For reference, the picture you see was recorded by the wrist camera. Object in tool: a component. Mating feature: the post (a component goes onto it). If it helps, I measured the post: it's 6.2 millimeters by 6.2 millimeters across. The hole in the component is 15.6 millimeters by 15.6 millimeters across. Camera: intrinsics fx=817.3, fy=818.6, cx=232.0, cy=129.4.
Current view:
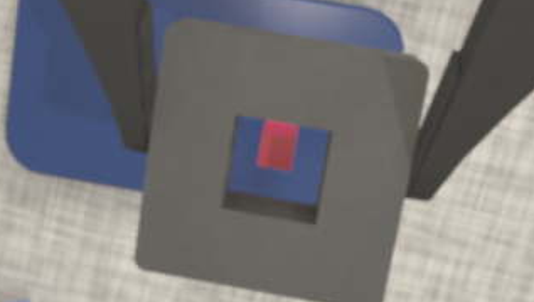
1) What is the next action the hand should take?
It's lined up and straight, so guide it straight on.
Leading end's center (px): (279, 154)
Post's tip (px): (276, 151)
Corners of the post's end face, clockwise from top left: (262, 132), (296, 138), (290, 171), (257, 165)
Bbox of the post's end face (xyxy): [257, 132, 296, 171]
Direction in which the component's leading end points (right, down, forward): [0.10, -0.19, 0.98]

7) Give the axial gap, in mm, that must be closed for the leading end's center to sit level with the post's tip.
Hard to tell from nearly end-on: probably 0 to 10 mm. A look from the side would settle it.
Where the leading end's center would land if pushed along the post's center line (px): (280, 147)
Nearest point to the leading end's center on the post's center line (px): (275, 159)
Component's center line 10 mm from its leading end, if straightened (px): (277, 167)
